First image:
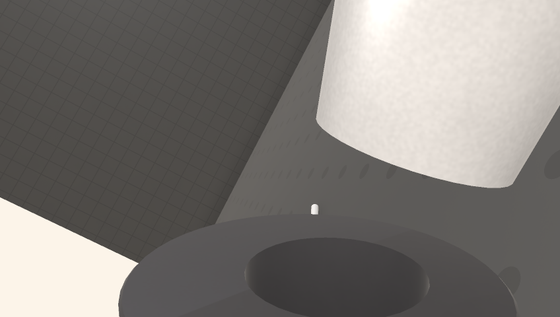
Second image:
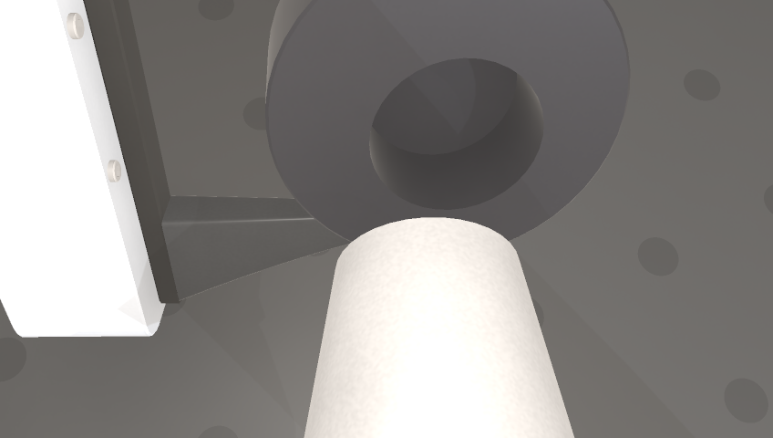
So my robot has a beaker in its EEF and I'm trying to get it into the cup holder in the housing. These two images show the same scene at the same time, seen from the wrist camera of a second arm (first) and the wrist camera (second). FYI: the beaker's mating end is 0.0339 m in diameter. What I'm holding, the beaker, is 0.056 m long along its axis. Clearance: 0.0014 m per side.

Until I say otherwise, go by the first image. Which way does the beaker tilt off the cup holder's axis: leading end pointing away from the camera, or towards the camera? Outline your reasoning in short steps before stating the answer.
If it were straight, the beaker would be seen about 79° from end-on
It's seen about 78° from end-on
Its back end leans 79 - 78 = 1° towards the camera, so its leading end points away from the camera
=> away
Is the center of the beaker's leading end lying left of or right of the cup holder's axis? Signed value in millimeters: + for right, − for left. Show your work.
Leading end at (411, 144), cup holder at (335, 272)
Gap along the axis ≈ 28.3 mm
Pushed straight in, it lands at (401, 296)
Its miss has a component of 67.0 px right
Scale that way ≈ 5.29 px/mm
Offset = 67.0 / 5.29 = 12.7 mm
=> 12.7
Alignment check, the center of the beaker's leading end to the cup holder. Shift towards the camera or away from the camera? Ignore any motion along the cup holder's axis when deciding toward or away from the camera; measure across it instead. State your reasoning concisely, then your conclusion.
The first image: leading end at (411, 144), cup holder at (335, 272)
The second image: leading end at (427, 273), cup holder at (457, 139)
Let g be the gap along the axis, d the offset away from the first image's camera, and s the offset to the right in the first image
s ≈ 12.7 mm
In the first image it looks 22.0 mm out along the axis: 0.9 g + 0.43 d - 0.03 s = 22.0
In the second image it looks -13.2 mm across the axis (right is positive): 0.85 d - 0.53 s = -13.2
Solving: g = 28.5 mm, d = -7.6 mm
=> away
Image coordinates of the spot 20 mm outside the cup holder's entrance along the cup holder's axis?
(338, 176)
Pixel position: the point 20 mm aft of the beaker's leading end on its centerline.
(453, 28)
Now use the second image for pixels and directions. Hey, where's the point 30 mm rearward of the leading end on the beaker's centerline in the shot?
(436, 431)
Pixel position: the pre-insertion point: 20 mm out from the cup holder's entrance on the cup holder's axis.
(476, 196)
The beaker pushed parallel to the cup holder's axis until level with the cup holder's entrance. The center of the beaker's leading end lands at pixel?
(407, 184)
